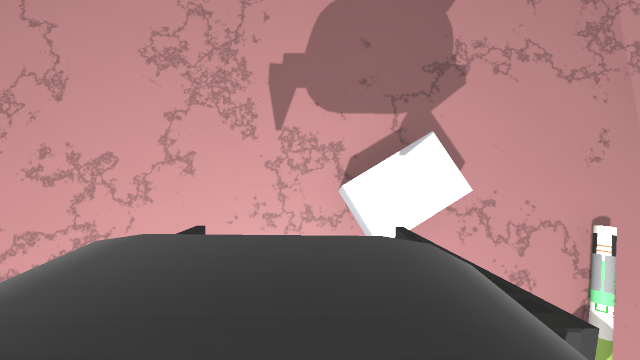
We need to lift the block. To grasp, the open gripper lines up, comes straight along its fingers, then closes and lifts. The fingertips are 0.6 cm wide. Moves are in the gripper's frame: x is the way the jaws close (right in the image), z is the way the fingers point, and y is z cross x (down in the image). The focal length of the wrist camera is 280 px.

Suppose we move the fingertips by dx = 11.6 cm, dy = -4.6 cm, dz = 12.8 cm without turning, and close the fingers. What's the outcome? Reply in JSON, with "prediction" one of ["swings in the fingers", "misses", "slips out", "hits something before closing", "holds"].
{"prediction": "slips out"}

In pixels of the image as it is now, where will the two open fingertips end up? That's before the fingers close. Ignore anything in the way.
[379, 143] and [483, 143]

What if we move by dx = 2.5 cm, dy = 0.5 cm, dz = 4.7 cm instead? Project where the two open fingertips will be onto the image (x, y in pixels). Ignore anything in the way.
[269, 216] and [413, 217]

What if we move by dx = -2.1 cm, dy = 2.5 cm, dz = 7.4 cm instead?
[218, 231] and [343, 232]

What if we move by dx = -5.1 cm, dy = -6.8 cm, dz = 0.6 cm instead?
[105, 97] and [298, 99]

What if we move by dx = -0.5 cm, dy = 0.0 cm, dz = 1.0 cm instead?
[203, 225] and [381, 226]
